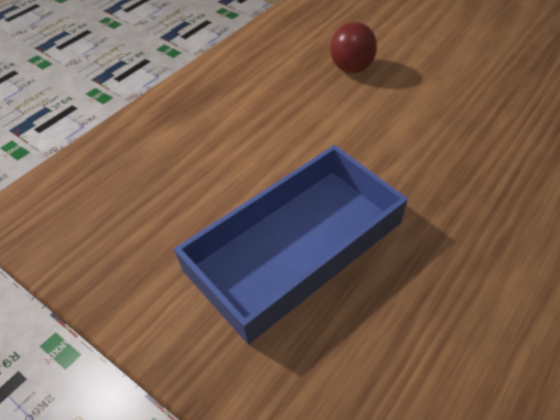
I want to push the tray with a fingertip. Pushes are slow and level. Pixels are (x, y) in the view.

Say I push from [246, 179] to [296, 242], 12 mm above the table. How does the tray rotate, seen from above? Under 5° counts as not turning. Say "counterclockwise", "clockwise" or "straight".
straight
